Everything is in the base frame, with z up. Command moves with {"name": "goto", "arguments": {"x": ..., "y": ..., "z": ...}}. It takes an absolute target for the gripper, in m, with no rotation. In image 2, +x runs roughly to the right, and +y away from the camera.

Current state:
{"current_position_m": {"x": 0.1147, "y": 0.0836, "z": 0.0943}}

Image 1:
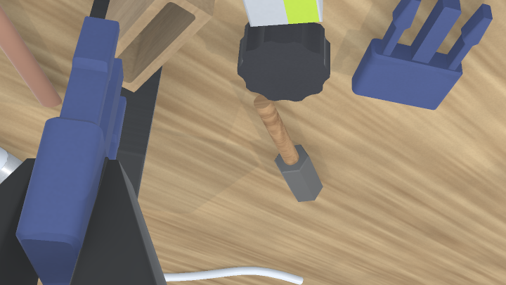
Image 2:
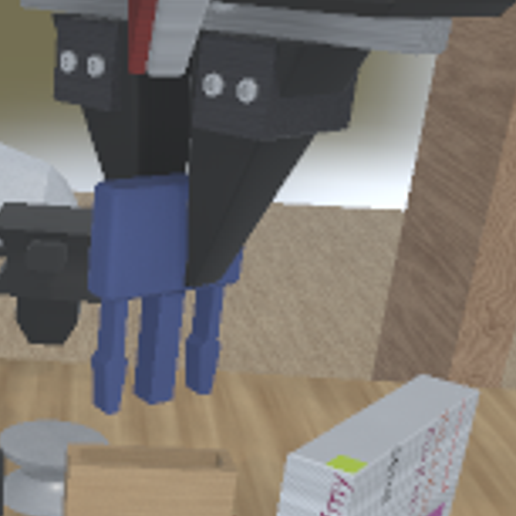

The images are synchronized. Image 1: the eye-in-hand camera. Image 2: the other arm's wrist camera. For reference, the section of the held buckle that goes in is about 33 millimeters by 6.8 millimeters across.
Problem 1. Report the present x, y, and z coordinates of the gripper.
{"x": 0.1147, "y": 0.0836, "z": 0.0943}
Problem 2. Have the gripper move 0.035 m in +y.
{"name": "goto", "arguments": {"x": 0.1147, "y": 0.1186, "z": 0.0943}}
